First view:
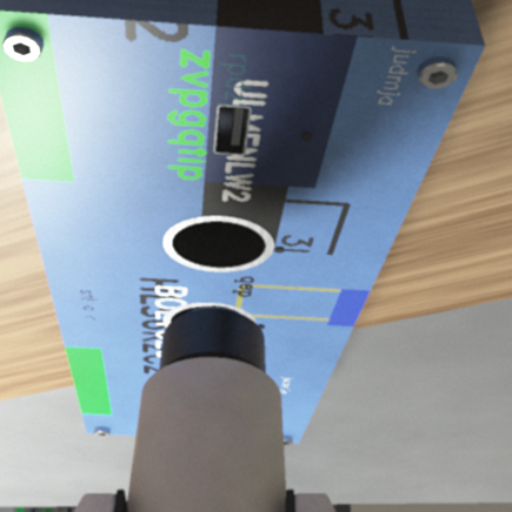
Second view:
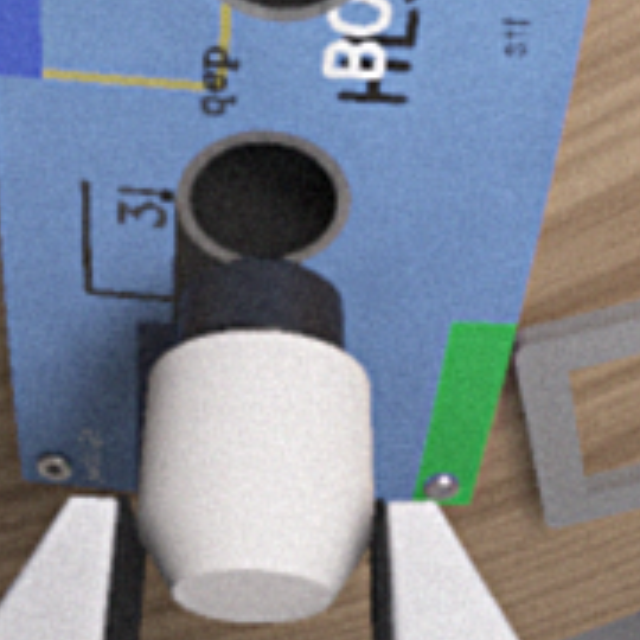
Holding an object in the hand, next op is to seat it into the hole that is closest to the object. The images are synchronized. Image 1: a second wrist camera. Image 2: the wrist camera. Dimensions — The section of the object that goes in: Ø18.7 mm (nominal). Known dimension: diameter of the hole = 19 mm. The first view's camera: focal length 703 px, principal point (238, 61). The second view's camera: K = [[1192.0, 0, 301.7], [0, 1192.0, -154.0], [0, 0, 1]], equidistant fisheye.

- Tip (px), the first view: (214, 328)
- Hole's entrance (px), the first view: (218, 245)
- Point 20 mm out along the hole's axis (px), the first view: (214, 344)
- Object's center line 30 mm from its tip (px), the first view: (207, 501)
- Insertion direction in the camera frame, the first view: [0.02, -0.72, 0.69]
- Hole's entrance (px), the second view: (263, 202)
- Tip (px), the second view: (262, 288)
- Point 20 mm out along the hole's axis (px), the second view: (261, 305)
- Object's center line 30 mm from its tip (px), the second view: (255, 521)
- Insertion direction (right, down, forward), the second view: [-0.01, -0.34, 0.94]
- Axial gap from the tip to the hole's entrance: 17.0 mm
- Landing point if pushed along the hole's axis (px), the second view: (264, 201)
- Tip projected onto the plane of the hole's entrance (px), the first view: (218, 245)
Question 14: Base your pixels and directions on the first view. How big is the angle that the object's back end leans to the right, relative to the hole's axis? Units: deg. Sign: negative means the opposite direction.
0
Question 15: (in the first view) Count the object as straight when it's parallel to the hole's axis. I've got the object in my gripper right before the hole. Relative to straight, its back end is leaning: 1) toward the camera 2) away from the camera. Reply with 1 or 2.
1
